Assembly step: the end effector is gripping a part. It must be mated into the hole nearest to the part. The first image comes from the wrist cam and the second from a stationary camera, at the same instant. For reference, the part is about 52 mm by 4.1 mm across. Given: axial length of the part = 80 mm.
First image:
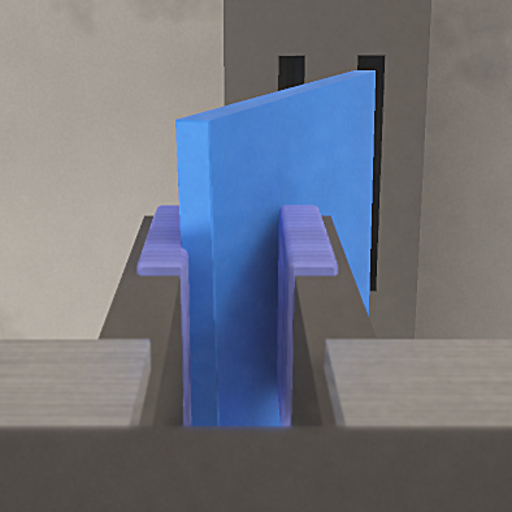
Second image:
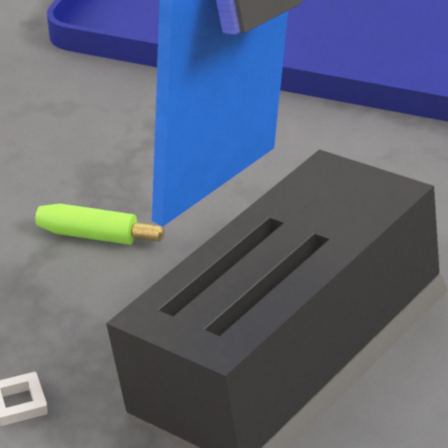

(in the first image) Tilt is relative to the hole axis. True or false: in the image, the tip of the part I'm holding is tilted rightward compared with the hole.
True

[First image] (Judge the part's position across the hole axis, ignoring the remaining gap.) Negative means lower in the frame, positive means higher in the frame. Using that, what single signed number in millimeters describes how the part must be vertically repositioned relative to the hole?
+2 mm

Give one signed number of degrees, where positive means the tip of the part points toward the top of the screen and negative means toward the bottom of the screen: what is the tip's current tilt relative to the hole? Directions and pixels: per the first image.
4

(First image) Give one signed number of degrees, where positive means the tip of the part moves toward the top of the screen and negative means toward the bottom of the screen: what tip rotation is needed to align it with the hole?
-4
